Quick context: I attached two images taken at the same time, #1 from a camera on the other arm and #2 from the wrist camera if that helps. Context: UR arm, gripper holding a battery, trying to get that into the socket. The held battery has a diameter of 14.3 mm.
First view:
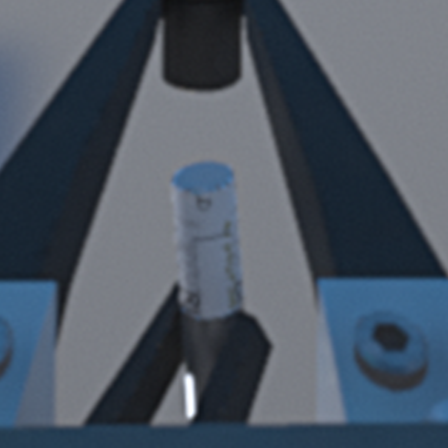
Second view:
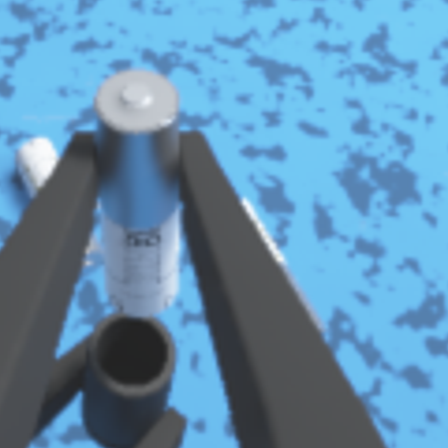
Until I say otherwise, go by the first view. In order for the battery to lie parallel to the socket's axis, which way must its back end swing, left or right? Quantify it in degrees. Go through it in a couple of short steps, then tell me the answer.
Tip at [203, 175]
30 mm back along its center line: [213, 316]
If it were straight, that would be at [202, 309]
The difference has a component of 10.8 px right
At about 4.45 px/mm, that's 10.8 / 4.45 = 2.4 mm
Its back end leans asin(2.4 / 30) = 5° that way, so its tip points left
So: left, 5°
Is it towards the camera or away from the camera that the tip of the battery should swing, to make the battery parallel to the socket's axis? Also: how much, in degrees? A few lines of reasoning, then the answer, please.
Tip at [203, 175]
30 mm back along its center line: [213, 316]
If it were straight, that would be at [202, 309]
The difference has a component of 7.6 px towards the camera
At about 3.41 px/mm, that's 7.6 / 3.41 = 2.2 mm
Its back end leans asin(2.2 / 30) = 4° that way, so its tip points away from the camera
So: towards, 4°
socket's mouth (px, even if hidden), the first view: [202, 75]
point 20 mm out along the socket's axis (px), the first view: [201, 164]
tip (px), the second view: [140, 283]
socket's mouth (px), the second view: [132, 350]
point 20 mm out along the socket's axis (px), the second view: [141, 291]
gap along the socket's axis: 22.4 mm
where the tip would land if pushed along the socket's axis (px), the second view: [130, 349]
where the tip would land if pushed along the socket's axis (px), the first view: [203, 75]
